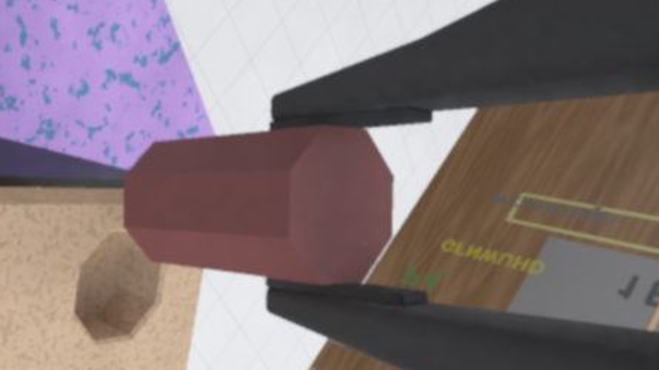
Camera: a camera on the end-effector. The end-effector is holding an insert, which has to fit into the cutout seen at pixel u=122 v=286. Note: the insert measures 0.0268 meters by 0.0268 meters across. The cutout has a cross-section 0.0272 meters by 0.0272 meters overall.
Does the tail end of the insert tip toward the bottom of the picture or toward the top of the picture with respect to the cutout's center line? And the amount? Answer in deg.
9° up
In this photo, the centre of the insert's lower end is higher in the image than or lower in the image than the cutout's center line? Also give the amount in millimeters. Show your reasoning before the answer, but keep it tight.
Tip at [171, 202], cutout at [122, 286]
Gap along the axis ≈ 10.9 mm
Pushed straight in, it lands at [138, 192]
Its miss has a component of 93.8 px toward the top of the picture
Scale that way ≈ 4.15 px/mm
Offset = 93.8 / 4.15 = 22.6 mm
Answer: 22.6 mm higher
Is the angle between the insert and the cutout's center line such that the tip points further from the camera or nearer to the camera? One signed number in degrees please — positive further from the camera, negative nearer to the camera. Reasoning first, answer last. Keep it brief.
Tip at [171, 202]
30 mm back along its center line: [273, 204]
If it were straight, that would be at [283, 234]
The difference has a component of 16.4 px nearer to the camera
At about 3.03 px/mm, that's 16.4 / 3.03 = 5.4 mm
Its tail end leans asin(5.4 / 30) = 10° that way, so its tip points further from the camera
Answer: 10
